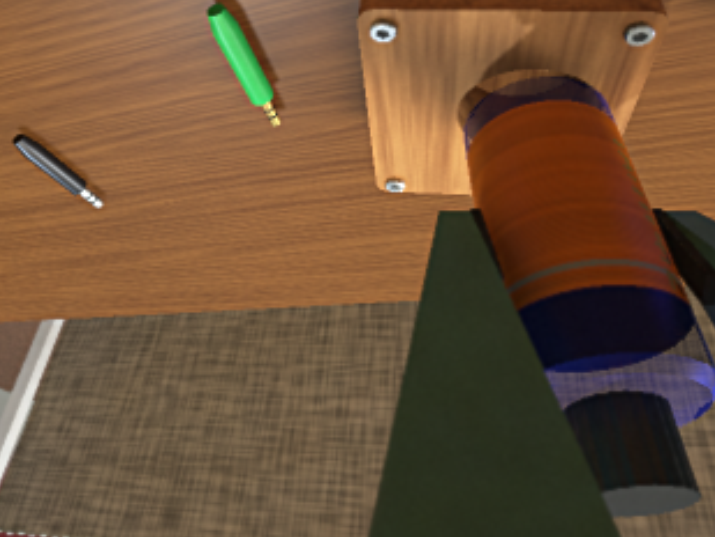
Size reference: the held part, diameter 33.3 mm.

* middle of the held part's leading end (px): [534, 122]
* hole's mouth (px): [527, 114]
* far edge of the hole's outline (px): [532, 153]
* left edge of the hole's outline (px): [457, 120]
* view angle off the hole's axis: 54 deg
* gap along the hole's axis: 5.6 mm
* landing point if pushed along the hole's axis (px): [531, 103]
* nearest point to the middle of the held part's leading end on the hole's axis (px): [529, 133]

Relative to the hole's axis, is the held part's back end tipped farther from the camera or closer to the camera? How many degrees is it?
6 deg closer

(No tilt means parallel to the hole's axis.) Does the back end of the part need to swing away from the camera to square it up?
Yes

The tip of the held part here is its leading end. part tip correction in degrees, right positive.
7

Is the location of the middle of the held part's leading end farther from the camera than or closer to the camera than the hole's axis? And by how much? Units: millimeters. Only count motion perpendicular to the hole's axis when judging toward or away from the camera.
4.5 mm closer

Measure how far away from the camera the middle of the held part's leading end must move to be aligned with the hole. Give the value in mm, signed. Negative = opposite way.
+4.5
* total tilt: 9 deg
